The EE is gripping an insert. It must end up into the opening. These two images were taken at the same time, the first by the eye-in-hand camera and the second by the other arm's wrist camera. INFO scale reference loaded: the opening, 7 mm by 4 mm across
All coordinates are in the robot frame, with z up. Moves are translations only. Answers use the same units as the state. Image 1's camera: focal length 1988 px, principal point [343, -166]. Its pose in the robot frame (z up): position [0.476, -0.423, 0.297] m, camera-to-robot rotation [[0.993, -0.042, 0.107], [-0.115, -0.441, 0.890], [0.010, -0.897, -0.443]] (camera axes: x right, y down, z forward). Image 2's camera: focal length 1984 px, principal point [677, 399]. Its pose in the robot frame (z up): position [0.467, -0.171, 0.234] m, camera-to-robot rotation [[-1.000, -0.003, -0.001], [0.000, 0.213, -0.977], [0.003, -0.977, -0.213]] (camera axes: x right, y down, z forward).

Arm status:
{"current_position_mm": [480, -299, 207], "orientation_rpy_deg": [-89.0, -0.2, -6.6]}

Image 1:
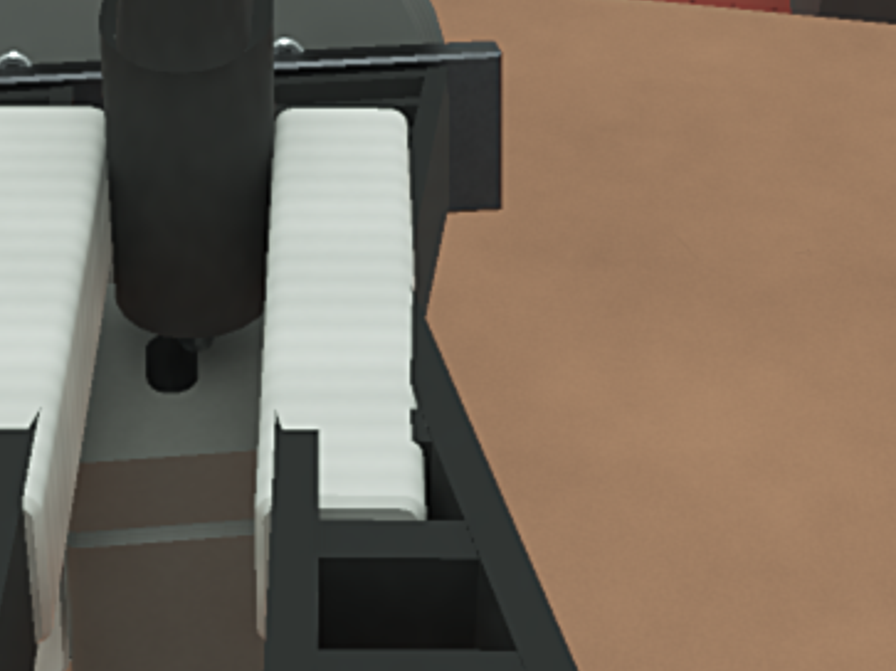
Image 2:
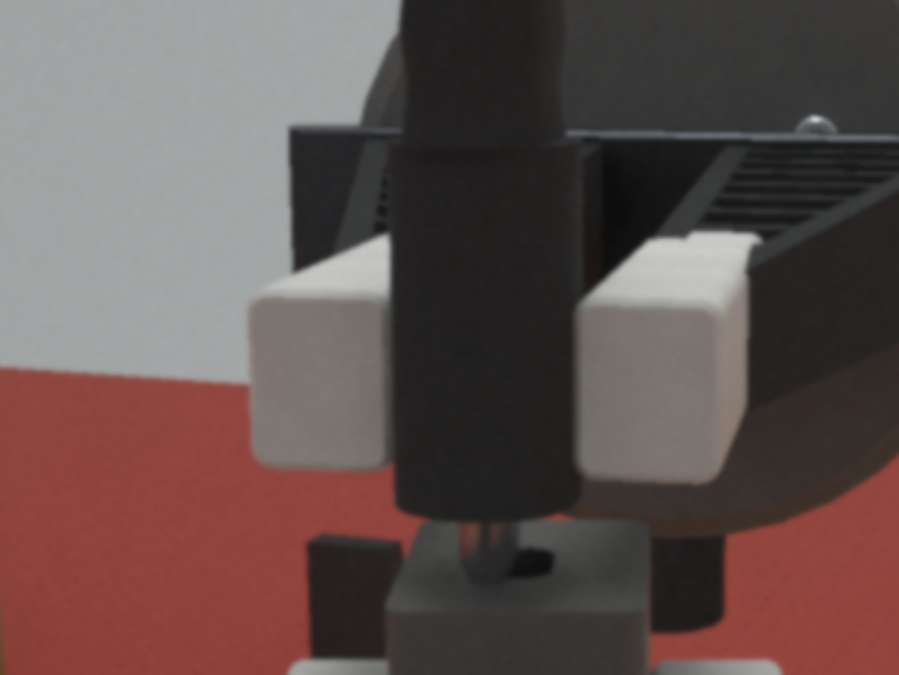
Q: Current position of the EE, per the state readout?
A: [480, -299, 207]

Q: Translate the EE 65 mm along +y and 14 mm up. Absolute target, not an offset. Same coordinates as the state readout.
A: [480, -234, 221]

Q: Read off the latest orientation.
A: [-89.0, -0.2, -6.6]
